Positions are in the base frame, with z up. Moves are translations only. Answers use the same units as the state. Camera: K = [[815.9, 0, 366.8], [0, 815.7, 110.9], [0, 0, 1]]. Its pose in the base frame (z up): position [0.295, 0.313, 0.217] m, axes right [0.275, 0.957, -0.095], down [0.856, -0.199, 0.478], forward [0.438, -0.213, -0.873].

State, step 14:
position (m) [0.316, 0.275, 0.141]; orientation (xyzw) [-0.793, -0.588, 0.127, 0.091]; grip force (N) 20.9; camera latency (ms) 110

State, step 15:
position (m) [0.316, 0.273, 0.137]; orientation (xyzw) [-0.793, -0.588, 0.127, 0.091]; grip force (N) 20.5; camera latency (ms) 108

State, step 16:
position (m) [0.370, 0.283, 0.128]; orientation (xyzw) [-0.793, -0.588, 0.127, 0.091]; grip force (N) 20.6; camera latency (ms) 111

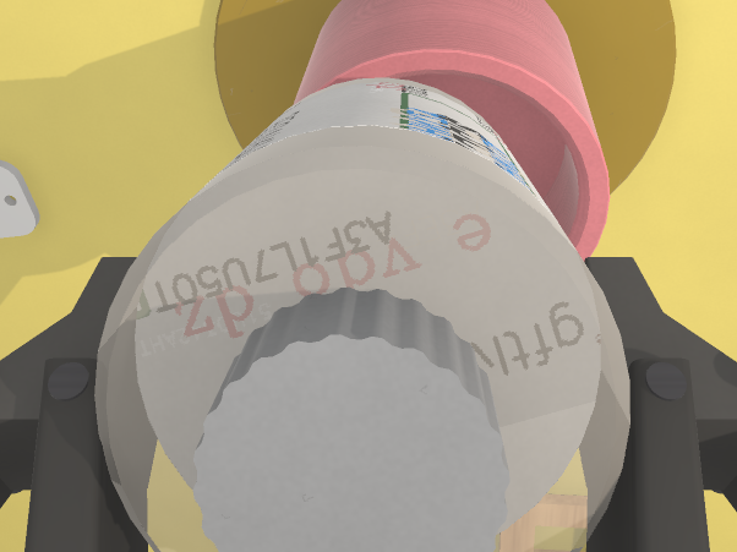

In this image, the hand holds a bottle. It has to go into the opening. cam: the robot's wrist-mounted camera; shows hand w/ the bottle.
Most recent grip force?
20.6 N

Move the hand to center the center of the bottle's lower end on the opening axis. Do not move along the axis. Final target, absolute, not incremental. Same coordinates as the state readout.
[0.376, 0.293, 0.128]

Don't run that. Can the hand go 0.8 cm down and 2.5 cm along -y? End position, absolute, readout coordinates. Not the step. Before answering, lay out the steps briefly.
Now at [0.370, 0.283, 0.128]
Move by [0.000, -0.025, -0.008]
x: 0.370 + 0.000 = 0.370
y: 0.283 - 0.025 = 0.258
z: 0.128 - 0.008 = 0.120
Answer: [0.370, 0.258, 0.120]

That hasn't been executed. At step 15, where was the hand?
[0.316, 0.273, 0.137]
